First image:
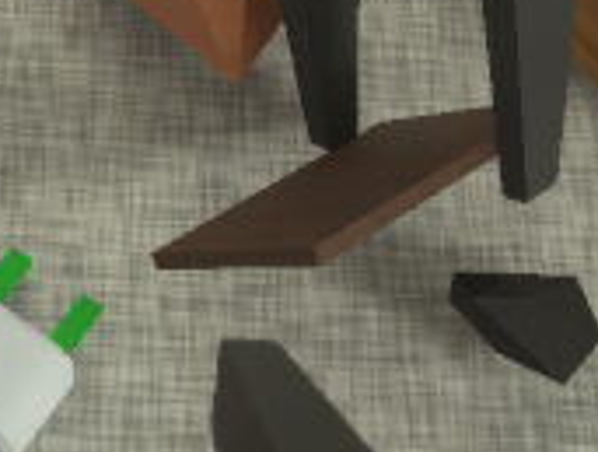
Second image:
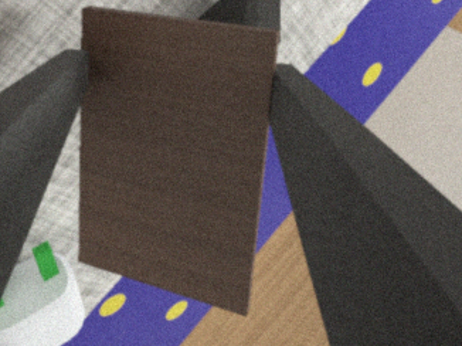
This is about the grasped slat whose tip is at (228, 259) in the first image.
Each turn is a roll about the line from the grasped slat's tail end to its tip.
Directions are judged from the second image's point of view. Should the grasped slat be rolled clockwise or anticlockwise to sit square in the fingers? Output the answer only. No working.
Anticlockwise
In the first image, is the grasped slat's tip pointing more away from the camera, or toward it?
Toward
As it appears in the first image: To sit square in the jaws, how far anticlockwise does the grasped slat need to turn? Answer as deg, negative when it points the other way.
-18
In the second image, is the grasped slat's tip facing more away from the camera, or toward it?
Away
